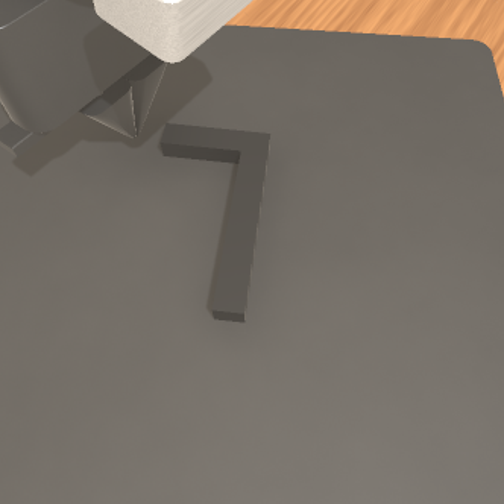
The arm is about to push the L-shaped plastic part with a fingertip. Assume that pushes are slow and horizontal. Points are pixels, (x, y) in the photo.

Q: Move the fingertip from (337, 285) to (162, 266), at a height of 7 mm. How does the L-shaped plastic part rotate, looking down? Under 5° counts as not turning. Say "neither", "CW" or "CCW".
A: CW

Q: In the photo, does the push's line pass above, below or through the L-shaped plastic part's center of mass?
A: Below it

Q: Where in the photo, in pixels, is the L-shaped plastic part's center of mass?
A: (232, 195)

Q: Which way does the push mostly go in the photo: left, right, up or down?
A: left
